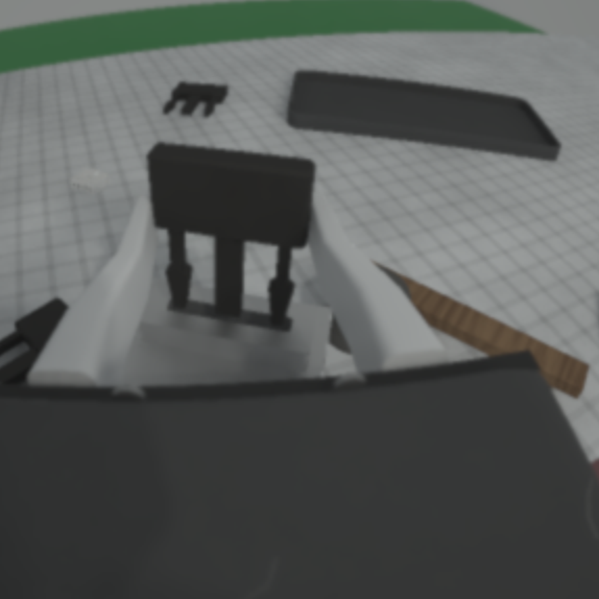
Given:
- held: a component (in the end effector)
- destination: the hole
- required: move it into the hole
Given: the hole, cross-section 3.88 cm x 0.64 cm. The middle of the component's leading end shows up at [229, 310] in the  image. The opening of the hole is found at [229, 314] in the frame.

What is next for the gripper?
It's lined up and straight, so slide it straight in.
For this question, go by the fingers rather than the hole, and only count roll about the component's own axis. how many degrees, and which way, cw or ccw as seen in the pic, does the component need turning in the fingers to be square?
15° ccw
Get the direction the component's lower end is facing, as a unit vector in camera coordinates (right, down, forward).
[0.03, 0.82, 0.57]
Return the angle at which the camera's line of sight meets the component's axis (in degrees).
45°
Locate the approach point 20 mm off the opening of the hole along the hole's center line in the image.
[230, 264]
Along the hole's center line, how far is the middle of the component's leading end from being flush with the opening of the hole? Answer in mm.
1.6 mm
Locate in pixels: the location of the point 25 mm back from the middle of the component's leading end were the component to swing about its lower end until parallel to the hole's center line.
[230, 245]
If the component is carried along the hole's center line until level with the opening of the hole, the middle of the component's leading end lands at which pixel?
[228, 314]
